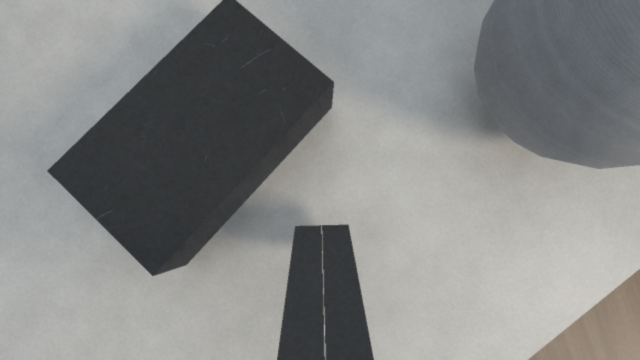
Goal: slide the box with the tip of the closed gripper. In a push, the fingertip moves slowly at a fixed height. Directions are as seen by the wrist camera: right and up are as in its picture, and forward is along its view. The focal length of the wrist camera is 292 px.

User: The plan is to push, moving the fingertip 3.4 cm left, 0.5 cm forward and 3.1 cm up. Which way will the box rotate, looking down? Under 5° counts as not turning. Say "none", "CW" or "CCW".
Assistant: none

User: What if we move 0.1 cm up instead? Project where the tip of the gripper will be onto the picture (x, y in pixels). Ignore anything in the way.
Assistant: [322, 236]

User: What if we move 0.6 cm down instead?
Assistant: [322, 255]
